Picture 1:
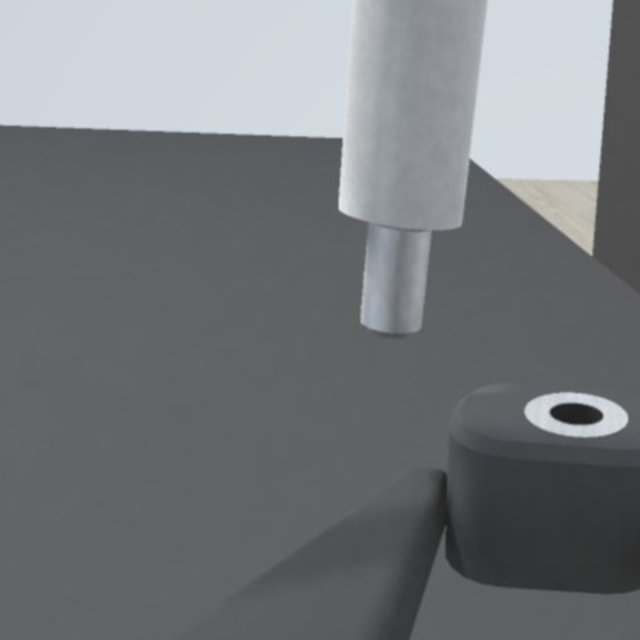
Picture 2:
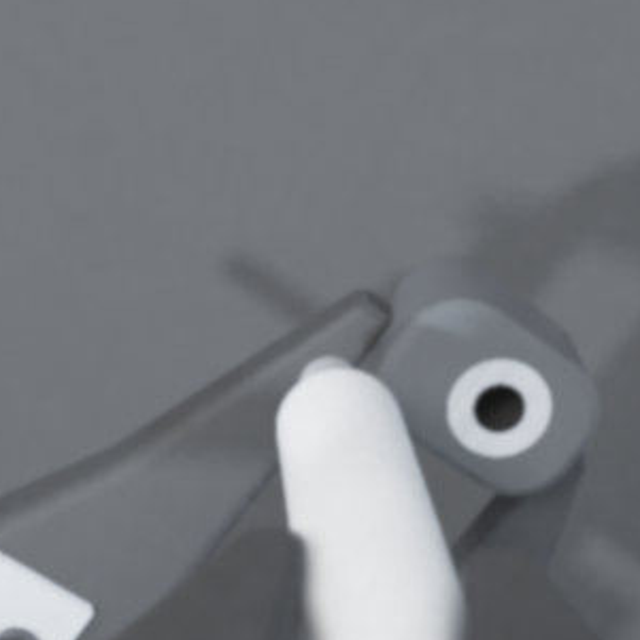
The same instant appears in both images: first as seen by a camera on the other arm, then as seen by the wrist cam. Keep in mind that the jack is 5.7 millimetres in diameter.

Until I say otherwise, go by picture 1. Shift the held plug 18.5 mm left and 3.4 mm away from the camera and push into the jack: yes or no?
No. That move goes the wrong way. Swing the held plug's back end 5° left and 2° toward the camera, pivoting on its tip. Move the held plug 18.5 mm right and 3.4 mm away from the camera. Then push it straight in.
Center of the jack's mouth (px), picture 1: (576, 414)
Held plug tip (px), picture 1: (390, 331)
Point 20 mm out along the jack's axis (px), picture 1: (594, 223)
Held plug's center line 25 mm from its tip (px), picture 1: (416, 49)
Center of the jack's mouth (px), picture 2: (499, 408)
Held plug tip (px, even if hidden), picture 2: (328, 381)
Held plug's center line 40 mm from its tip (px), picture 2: (378, 590)
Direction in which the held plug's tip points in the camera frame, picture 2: [-0.18, -0.39, 0.90]
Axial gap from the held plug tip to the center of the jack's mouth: 9.1 mm
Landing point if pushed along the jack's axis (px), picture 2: (328, 349)
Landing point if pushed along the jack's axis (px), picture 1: (390, 420)
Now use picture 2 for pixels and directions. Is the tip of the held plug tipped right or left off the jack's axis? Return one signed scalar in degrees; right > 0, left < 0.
-5
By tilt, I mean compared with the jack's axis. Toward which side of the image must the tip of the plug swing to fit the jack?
Right
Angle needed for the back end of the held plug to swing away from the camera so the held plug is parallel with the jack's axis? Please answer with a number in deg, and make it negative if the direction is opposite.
-1
